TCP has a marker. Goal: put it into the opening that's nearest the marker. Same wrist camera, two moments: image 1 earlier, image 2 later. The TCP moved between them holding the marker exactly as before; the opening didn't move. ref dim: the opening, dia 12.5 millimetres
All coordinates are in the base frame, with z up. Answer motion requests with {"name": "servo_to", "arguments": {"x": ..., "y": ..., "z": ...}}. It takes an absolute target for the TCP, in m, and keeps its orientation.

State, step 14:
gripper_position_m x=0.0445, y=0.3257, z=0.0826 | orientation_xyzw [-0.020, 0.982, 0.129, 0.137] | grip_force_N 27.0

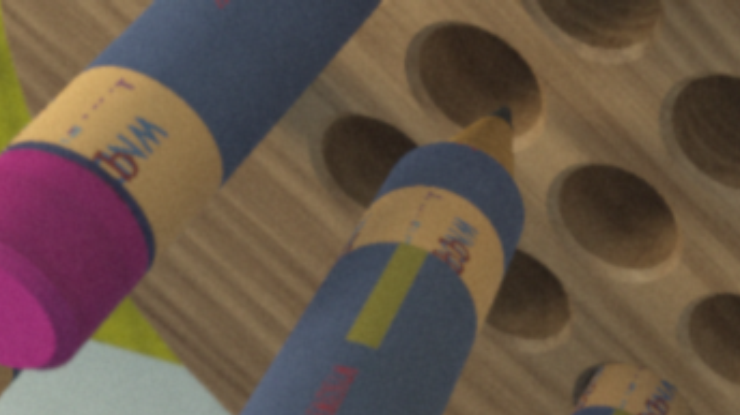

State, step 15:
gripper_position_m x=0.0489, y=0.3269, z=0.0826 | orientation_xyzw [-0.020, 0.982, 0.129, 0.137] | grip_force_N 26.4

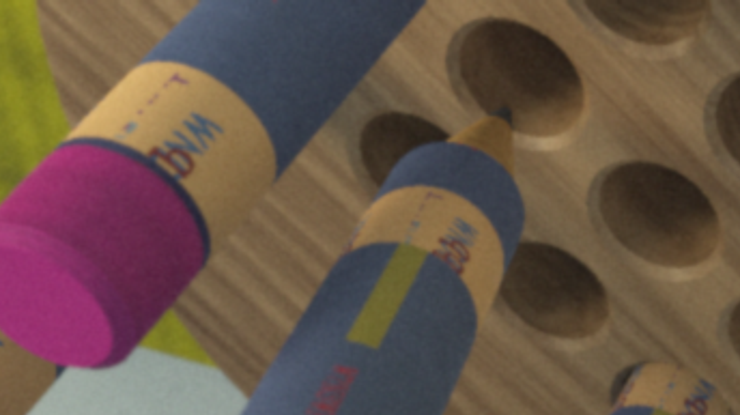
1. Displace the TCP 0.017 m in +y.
{"name": "servo_to", "arguments": {"x": 0.0489, "y": 0.3439, "z": 0.0826}}
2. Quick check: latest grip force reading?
26.4 N
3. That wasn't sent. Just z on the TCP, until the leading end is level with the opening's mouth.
{"name": "servo_to", "arguments": {"x": 0.0489, "y": 0.3269, "z": 0.0795}}
